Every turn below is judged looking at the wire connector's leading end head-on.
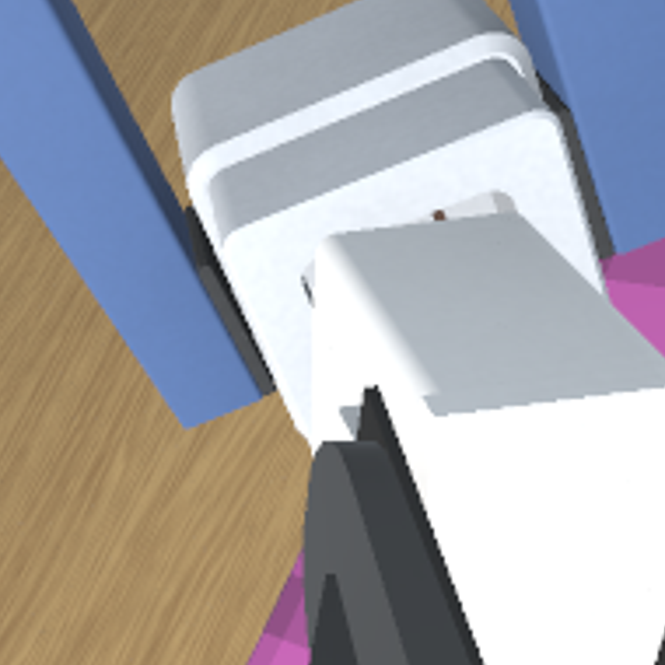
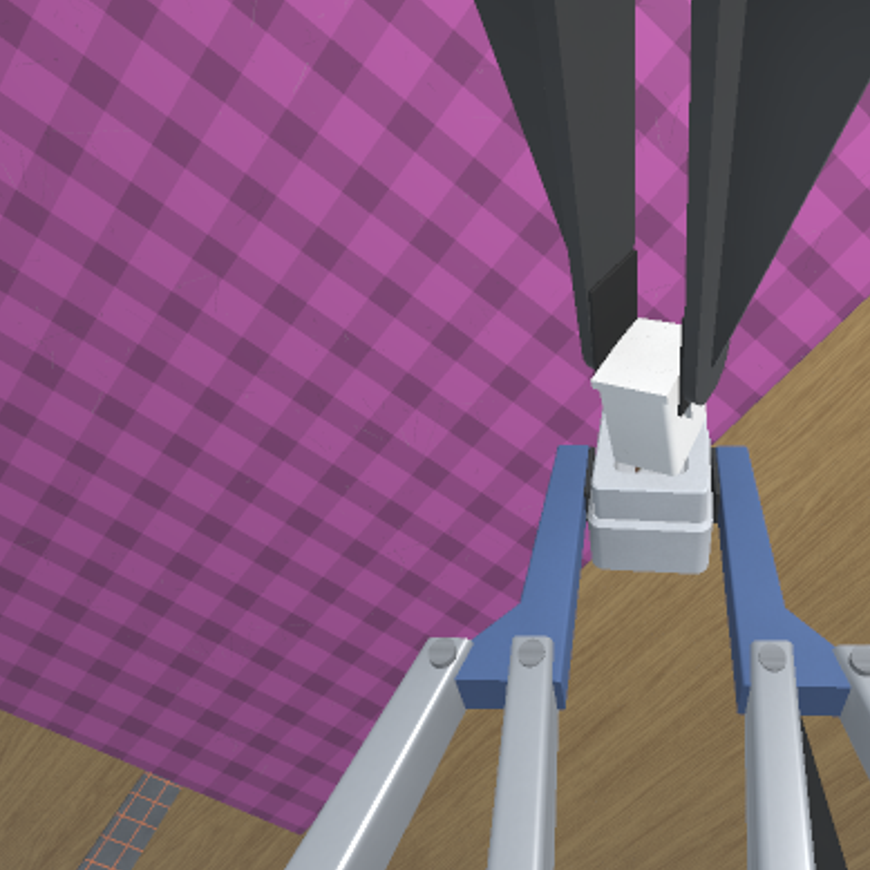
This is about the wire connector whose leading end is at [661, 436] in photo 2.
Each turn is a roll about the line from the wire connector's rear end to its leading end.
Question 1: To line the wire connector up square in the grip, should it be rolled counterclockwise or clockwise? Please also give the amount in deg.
Counterclockwise, 4 degrees
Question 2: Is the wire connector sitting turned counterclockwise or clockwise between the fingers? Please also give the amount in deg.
Clockwise, 4 degrees
